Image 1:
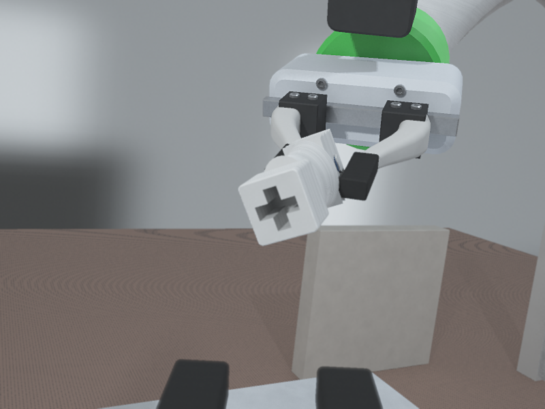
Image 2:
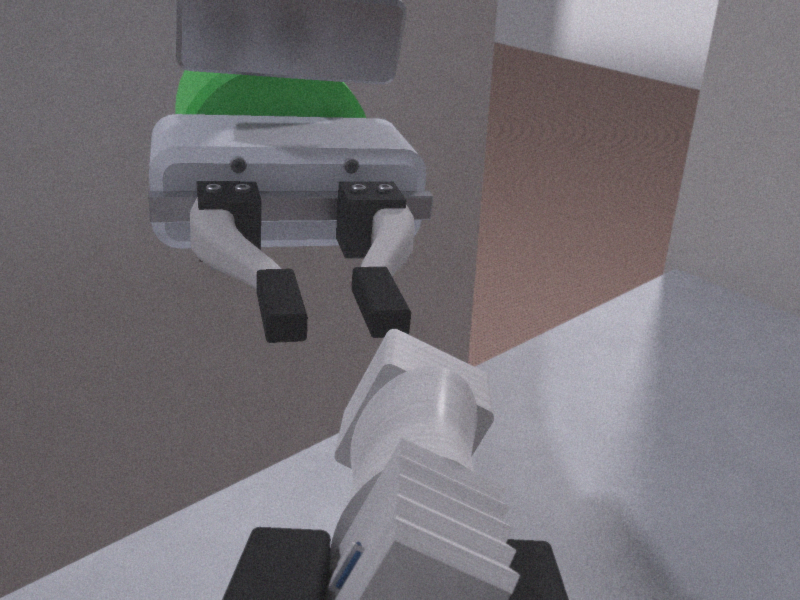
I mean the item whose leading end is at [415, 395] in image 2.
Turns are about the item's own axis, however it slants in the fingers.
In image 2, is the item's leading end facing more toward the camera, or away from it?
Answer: Away

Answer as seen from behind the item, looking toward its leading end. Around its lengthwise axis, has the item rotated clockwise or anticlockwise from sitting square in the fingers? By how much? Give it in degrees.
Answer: 25 degrees clockwise

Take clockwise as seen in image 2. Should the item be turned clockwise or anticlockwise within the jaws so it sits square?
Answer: Anticlockwise
